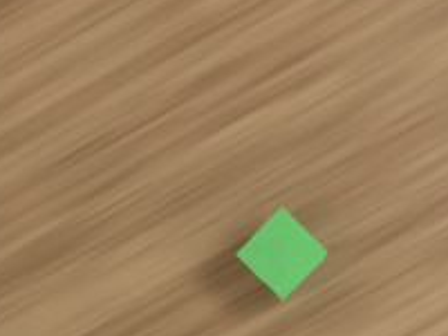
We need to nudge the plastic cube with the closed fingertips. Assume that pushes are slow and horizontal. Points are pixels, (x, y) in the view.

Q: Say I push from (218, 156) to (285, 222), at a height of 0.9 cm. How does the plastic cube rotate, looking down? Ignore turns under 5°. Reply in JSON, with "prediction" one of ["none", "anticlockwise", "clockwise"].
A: {"prediction": "clockwise"}
